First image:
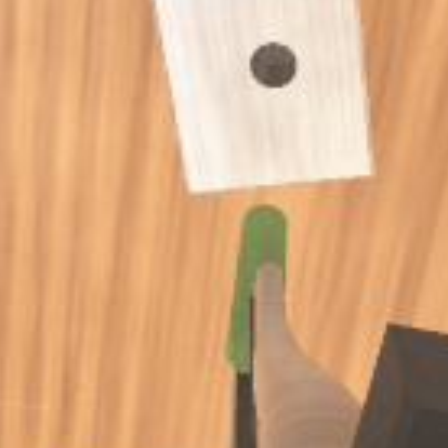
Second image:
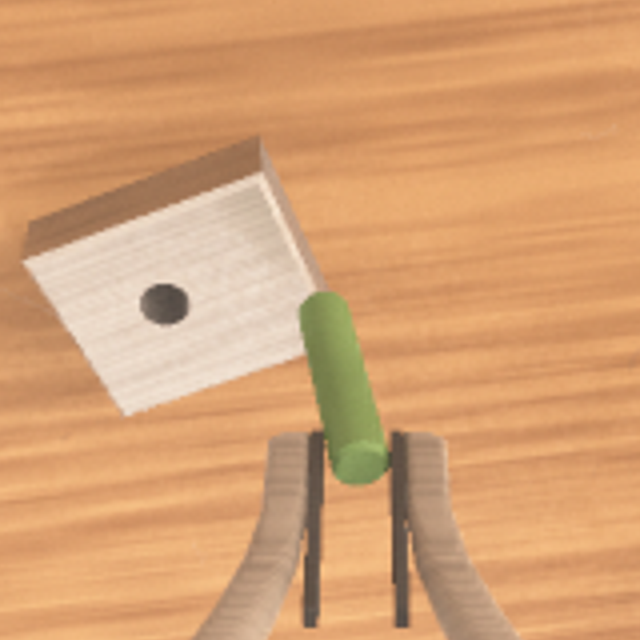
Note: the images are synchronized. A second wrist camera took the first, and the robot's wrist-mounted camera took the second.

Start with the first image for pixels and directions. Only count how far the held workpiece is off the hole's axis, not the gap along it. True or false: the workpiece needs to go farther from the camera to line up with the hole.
False
